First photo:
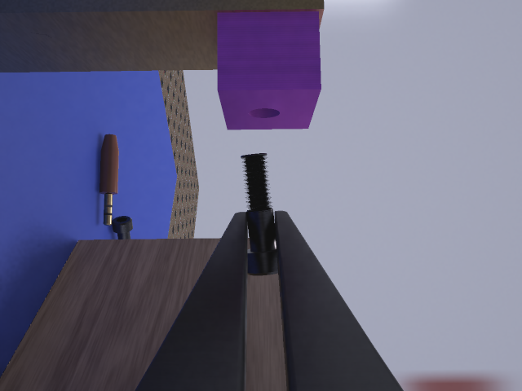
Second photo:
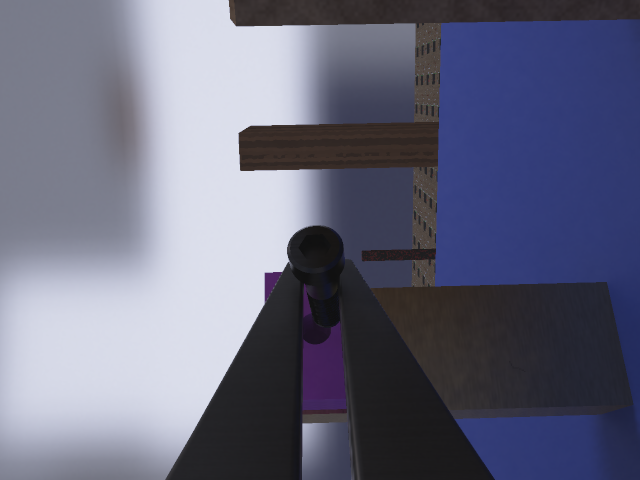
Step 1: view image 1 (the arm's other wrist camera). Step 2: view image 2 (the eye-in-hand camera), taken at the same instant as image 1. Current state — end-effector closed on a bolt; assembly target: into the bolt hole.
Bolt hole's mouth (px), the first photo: x=264, y=113
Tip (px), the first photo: x=253, y=154
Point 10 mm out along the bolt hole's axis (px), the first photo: x=264, y=158
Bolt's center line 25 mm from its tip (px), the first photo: x=265, y=269
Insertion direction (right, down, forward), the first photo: [-0.01, -0.99, 0.15]
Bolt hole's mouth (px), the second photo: x=315, y=328
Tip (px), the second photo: x=327, y=314
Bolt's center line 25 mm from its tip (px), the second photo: x=315, y=248
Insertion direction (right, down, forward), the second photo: [-0.01, 0.38, 0.92]
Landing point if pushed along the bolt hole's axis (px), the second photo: x=326, y=326
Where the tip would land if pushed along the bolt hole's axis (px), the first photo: x=253, y=113
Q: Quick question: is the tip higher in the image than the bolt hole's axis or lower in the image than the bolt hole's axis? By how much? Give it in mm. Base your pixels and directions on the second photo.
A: Higher, 0.4 mm
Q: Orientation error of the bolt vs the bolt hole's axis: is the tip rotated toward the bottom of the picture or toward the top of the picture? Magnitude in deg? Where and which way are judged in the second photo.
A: Down, 10 deg
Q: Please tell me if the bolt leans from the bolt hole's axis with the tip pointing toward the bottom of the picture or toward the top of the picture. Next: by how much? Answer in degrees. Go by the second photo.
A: Down, 10 deg
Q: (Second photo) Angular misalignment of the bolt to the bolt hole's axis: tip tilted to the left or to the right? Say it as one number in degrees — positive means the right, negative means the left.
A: 6
